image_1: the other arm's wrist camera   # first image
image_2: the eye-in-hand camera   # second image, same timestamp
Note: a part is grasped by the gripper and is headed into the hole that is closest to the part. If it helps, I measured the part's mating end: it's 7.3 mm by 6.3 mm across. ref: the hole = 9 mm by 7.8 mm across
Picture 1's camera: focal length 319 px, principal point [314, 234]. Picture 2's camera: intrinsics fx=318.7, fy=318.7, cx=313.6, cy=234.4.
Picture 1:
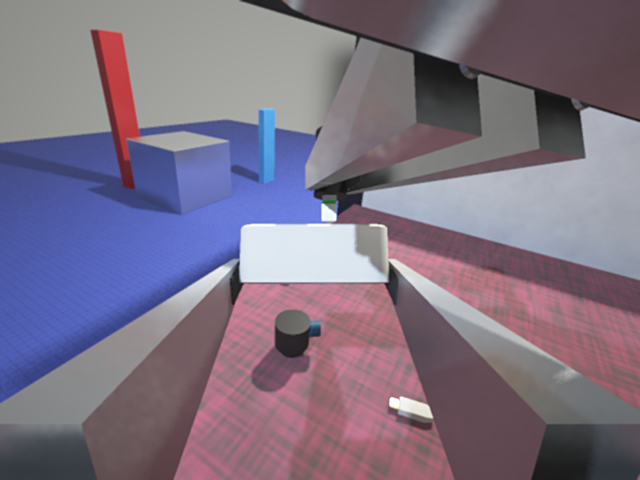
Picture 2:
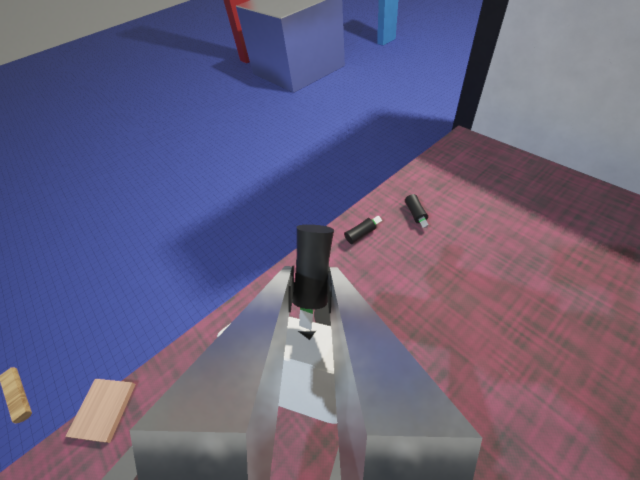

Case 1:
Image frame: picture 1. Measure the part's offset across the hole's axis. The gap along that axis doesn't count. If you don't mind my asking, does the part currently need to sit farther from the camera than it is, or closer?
farther
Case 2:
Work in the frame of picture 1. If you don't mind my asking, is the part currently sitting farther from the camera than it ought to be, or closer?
closer
